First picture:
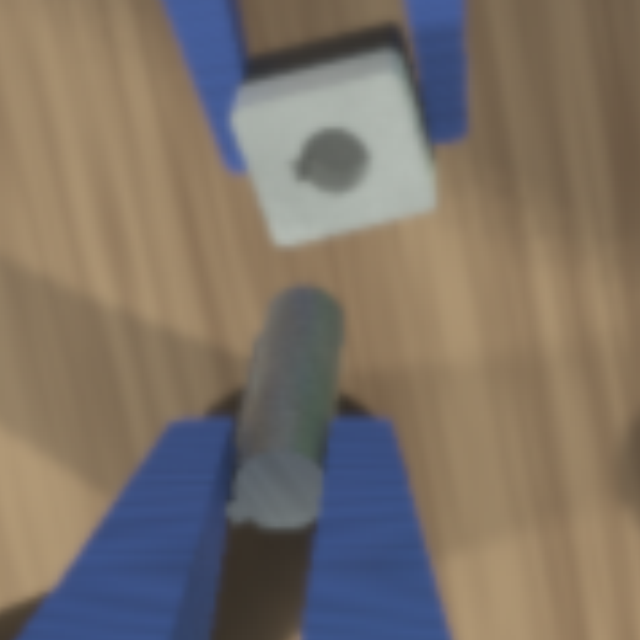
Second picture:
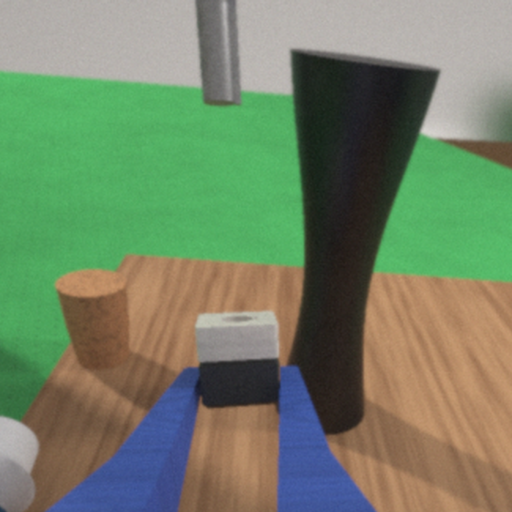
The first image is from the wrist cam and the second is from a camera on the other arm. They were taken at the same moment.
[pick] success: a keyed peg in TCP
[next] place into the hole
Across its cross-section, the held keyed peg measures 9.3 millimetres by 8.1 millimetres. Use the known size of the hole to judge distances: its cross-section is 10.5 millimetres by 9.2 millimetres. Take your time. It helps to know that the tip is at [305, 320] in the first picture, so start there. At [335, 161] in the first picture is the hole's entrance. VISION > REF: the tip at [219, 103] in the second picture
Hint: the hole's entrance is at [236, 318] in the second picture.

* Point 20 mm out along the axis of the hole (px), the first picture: [327, 220]
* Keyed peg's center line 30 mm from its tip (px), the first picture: [284, 470]
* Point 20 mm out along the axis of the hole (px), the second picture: [232, 247]
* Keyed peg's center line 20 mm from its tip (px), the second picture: [213, 8]
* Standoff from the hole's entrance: 5.5 cm
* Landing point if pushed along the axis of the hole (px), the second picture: [234, 321]
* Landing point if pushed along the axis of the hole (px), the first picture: [331, 134]
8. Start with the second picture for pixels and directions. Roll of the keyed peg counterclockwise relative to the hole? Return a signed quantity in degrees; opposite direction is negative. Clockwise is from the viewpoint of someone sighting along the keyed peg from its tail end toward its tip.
+14
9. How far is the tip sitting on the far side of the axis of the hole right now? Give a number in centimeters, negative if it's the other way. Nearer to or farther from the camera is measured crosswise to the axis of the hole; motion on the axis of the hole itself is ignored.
-0.4
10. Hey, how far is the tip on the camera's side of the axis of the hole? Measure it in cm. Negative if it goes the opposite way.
+0.4
